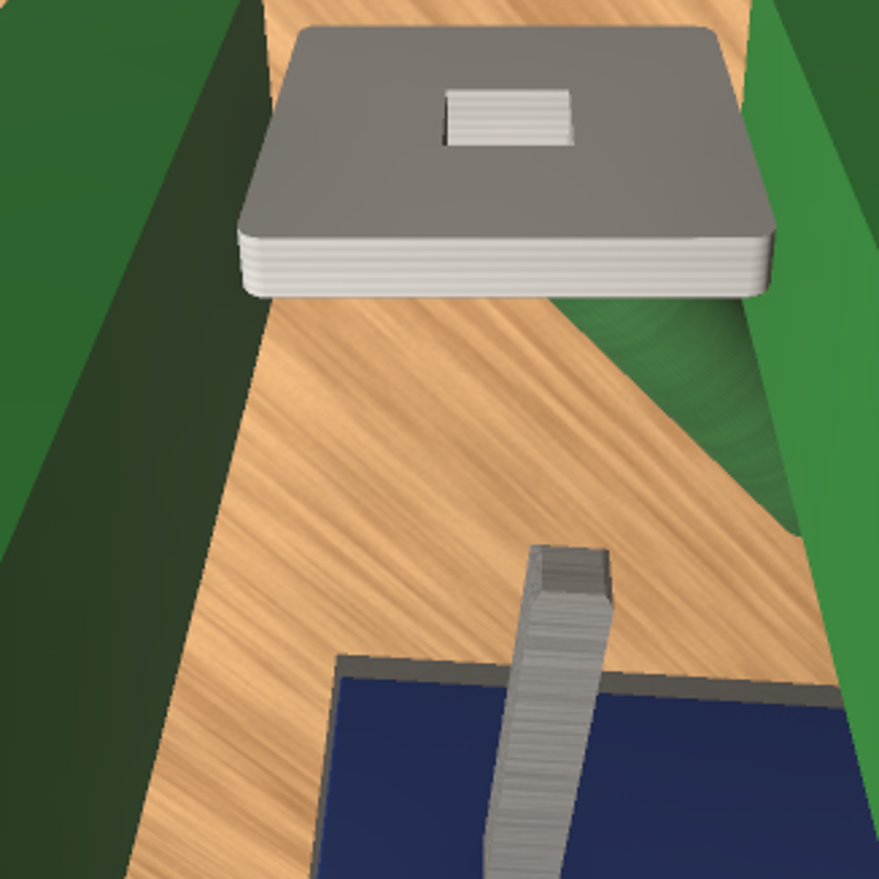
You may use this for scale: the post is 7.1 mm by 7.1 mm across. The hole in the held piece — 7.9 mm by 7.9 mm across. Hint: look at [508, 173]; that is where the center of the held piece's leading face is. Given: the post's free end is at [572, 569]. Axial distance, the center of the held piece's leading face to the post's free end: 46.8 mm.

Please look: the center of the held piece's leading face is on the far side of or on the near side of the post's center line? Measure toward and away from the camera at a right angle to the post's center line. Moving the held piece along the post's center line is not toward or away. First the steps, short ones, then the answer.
Leading end at [508, 173], post at [572, 569]
Gap along the axis ≈ 46.8 mm
Pushed straight on, it lands at [445, 674]
Its miss has a component of 124.0 px to the near side
Scale that way ≈ 9.1 px/mm
Offset = 124.0 / 9.1 = 13.6 mm
Answer: Near side
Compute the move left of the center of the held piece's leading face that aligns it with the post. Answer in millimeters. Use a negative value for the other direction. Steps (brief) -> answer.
Leading end at [508, 173], post at [572, 569]
Gap along the axis ≈ 46.8 mm
Pushed straight on, it lands at [445, 674]
Its miss has a component of 109.4 px left
Scale that way ≈ 11.92 px/mm
Offset = 109.4 / 11.92 = 9.2 mm
Answer: -9.2
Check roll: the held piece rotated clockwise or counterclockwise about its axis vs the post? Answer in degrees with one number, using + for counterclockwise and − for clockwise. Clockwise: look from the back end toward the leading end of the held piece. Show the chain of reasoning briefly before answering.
Across its leading end, its midline runs from [276, 173] to [737, 173]
Matched to the post, that would run from [276, 174] to [737, 173]
So it's rolled about 0°
Answer: 0
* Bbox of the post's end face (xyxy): [540, 544, 605, 595]
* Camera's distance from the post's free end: 13.3 cm
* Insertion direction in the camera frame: [-0.12, 0.85, 0.52]
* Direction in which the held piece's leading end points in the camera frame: [-0.01, 0.87, 0.49]
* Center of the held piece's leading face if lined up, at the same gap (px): [657, 99]
